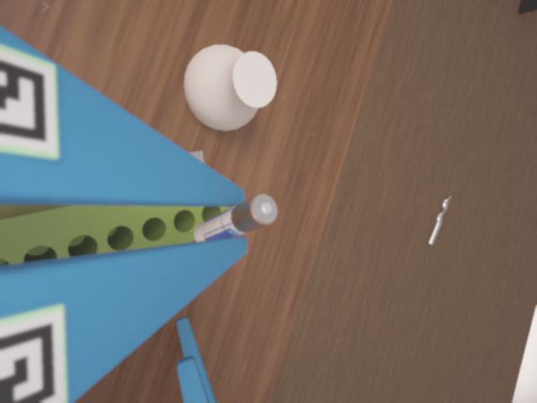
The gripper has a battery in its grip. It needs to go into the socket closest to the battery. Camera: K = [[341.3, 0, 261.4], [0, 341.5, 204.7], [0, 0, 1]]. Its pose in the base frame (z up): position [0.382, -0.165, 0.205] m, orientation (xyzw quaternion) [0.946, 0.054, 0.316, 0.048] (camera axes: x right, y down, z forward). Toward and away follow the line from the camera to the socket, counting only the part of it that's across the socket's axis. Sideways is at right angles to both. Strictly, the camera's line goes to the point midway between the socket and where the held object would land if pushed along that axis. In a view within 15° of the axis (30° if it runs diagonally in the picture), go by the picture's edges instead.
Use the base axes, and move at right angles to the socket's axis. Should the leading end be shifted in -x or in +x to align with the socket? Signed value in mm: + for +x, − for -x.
0.7
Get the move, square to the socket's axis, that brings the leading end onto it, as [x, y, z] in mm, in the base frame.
[0.7, 1.9, 0.0]
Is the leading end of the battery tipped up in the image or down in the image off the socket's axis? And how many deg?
20 degrees down
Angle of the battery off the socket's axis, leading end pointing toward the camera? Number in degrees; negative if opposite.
-9
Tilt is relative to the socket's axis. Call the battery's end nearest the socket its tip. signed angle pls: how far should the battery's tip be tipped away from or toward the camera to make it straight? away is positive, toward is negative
-9°
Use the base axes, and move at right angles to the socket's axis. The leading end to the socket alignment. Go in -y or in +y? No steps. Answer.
+y
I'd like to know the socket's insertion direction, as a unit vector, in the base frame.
[0.00, 0.00, -1.00]
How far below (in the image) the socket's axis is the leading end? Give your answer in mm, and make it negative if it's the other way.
2.0
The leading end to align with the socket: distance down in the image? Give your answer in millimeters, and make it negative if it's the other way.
-2.0
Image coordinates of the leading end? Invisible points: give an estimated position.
[205, 234]
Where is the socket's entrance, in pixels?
[184, 221]
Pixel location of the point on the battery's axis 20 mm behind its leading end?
[228, 224]
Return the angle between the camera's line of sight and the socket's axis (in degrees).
26
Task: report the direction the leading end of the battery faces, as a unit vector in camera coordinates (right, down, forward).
[-0.57, 0.26, 0.78]
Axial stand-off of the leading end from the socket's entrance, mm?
23.3 mm
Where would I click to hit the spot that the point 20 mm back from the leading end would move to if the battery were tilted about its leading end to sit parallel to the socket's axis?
[229, 244]
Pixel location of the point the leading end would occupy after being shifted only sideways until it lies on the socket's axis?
[207, 230]
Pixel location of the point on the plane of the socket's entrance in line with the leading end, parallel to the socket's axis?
[182, 225]
